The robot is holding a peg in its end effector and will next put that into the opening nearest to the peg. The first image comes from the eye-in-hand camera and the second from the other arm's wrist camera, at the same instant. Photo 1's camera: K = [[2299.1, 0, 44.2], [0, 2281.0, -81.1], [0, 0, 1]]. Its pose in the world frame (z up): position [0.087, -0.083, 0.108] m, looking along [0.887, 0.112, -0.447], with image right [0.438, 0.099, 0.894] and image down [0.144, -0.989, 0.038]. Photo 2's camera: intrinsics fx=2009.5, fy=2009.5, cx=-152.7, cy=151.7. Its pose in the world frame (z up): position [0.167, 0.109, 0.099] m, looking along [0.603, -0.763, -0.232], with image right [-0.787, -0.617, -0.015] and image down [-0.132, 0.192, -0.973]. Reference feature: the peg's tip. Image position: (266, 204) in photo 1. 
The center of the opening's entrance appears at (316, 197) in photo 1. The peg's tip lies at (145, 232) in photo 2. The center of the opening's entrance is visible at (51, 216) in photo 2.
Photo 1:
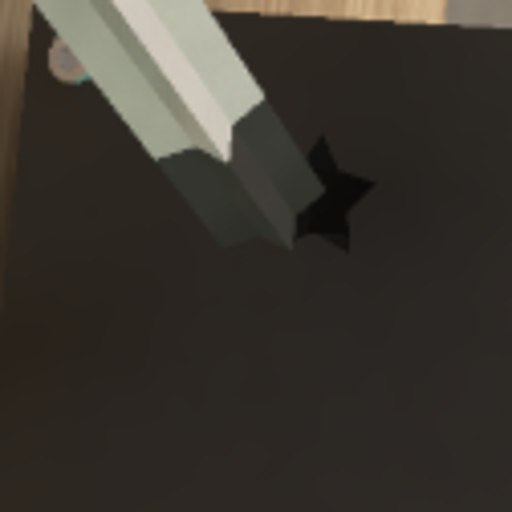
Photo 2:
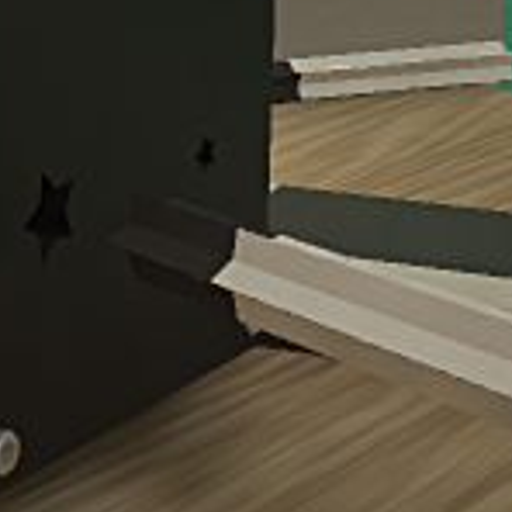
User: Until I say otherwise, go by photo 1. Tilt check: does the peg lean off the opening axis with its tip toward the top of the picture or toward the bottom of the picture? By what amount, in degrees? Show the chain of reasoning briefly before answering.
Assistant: Tip at (266, 204)
30 mm back along its center line: (152, 43)
If it were straight, that would be at (125, 191)
The difference has a component of 150.9 px toward the top of the picture
At about 13.12 px/mm, that's 150.9 / 13.12 = 11.5 mm
Its back end leans asin(11.5 / 30) = 23° that way, so its tip points toward the bottom of the picture
So: 23° down

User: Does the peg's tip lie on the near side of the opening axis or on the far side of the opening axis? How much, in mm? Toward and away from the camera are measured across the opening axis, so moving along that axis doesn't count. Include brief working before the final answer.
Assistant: Photo 1: tip at (266, 204), opening at (316, 197)
Photo 2: tip at (145, 232), opening at (51, 216)
Let g be the gap along the axis, d the offset away from photo 1's camera, and s the offset downward in photo 1
s ≈ 1.1 mm
In photo 1 it looks 4.3 mm out along the axis: 0.33 g + 0.94 d - 0.01 s = 4.3
In photo 2 it looks 10.8 mm out along the axis: 0.86 g + 0.16 d + 0.49 s = 10.8
Solving: g = 11.9 mm, d = 0.4 mm
So: 0.4 mm to the far side
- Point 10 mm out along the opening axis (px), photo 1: (278, 193)
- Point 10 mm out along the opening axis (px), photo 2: (125, 229)
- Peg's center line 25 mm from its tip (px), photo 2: (295, 288)
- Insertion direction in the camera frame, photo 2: [-0.79, -0.13, 0.60]
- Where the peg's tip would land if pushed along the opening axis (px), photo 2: (56, 216)
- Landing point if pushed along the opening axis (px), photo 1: (312, 209)

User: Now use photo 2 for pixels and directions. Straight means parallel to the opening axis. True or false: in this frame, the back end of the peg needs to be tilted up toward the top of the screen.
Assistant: True

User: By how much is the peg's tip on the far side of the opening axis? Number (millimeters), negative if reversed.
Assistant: +1.2

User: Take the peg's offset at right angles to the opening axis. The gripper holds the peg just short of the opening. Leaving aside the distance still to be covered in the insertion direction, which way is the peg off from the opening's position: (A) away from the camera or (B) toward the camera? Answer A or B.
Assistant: A

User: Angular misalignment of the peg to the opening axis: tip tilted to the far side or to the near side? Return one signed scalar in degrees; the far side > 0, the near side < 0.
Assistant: +22
